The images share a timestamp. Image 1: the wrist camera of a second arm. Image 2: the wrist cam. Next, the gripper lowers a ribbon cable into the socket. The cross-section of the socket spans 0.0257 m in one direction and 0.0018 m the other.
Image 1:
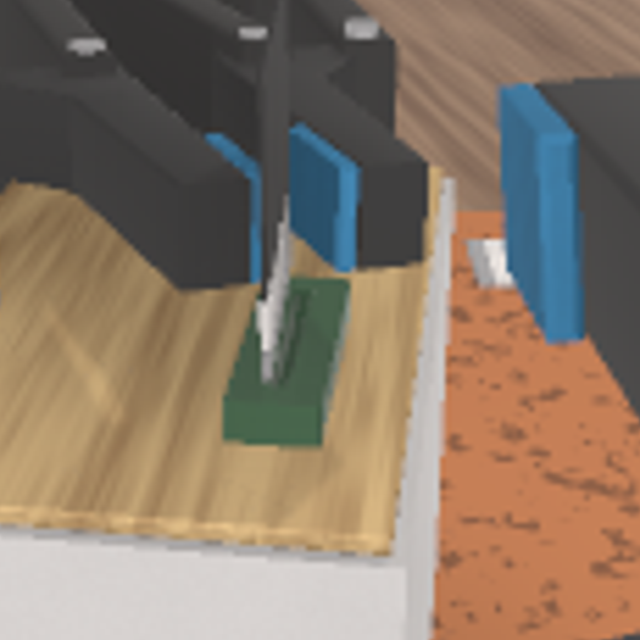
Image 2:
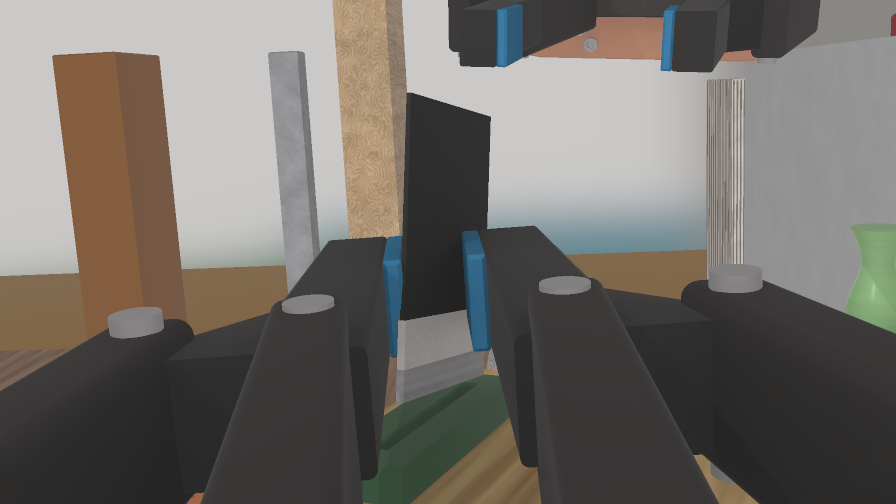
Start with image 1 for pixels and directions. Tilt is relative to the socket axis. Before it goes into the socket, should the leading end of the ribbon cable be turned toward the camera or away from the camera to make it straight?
toward
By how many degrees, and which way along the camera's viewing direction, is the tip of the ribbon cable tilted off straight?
9.3° away from the camera
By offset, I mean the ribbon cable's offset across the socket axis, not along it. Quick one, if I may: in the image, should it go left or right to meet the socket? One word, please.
right
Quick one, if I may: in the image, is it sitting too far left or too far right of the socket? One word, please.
left
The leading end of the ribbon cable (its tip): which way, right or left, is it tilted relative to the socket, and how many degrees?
Right, 1.6°
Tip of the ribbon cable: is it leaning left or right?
Right.
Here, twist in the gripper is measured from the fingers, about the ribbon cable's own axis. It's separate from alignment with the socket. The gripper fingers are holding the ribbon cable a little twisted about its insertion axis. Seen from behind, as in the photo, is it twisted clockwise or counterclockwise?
Clockwise
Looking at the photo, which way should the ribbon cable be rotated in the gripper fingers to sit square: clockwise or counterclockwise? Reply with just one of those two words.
counterclockwise
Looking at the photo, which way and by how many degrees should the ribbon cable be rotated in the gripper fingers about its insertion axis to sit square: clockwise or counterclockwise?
counterclockwise, 26.3°
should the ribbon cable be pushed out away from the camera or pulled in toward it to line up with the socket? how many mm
pushed out away from the camera, 1.5 mm
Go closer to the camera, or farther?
Farther.
